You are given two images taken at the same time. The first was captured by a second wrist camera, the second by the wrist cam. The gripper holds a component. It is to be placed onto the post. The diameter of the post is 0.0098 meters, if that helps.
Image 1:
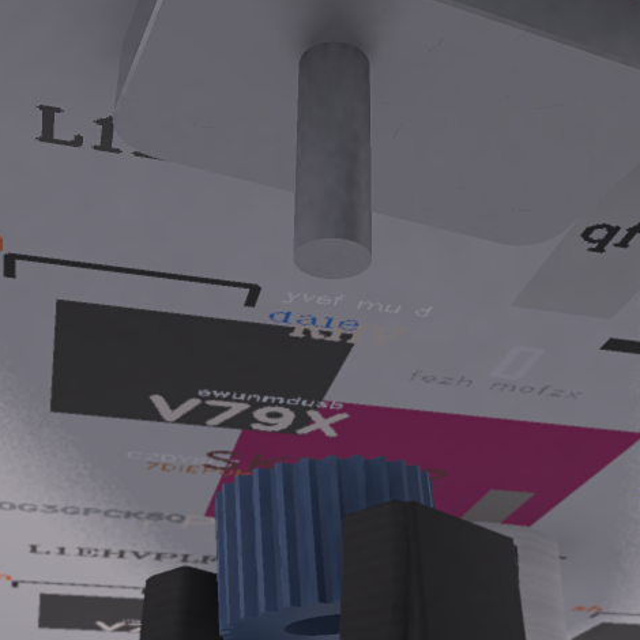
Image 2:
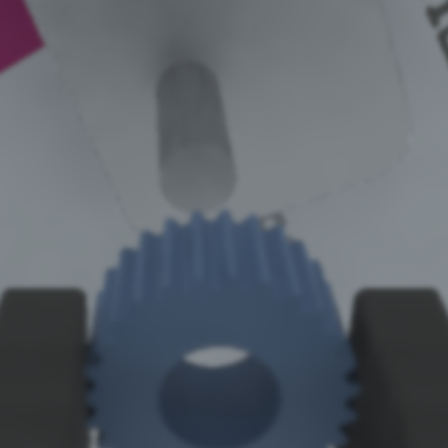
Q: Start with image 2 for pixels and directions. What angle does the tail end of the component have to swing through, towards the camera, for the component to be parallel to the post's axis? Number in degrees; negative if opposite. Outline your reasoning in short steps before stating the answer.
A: If it were straight, the component would be seen about 34° from end-on
It's seen about 29° from end-on
Its tail end leans 34 - 29 = 5° closer to the camera, so its leading end points farther from the camera
Answer: -5
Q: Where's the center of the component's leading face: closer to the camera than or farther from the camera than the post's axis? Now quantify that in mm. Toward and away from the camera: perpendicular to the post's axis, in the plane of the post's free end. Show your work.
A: Image 2: leading end at (213, 320), post at (197, 179)
Image 1: leading end at (323, 491), post at (332, 259)
Let g be the gap along the axis, d the offset away from image 2's camera, and s the offset to the right in image 2
s ≈ 0.0 mm
In image 2 it looks 14.0 mm out along the axis: 0.43 g + 0.9 d = 14.0
In image 1 it looks 25.6 mm out along the axis: 0.85 g - 0.31 d + 0.42 s = 25.6
Solving: g = 30.5 mm, d = 1.0 mm
Answer: 1.0 mm farther
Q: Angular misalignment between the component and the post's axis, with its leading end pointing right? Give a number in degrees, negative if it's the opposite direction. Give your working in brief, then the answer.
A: Leading end at (213, 320)
10 mm back along its center line: (217, 373)
If it were straight, that would be at (220, 381)
The difference has a component of 2.3 px left
At about 11.09 px/mm, that's 2.3 / 11.09 = 0.2 mm
Its tail end leans asin(0.2 / 10) = 1° that way, so its leading end points right
Answer: +1
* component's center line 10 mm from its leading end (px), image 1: (330, 582)
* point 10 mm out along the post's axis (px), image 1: (332, 330)
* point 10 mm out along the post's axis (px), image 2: (202, 216)
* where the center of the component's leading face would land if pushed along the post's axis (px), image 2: (198, 186)
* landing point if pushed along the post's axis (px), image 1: (326, 256)
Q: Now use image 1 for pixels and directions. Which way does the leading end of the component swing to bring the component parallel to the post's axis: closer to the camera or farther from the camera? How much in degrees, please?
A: 2 deg farther
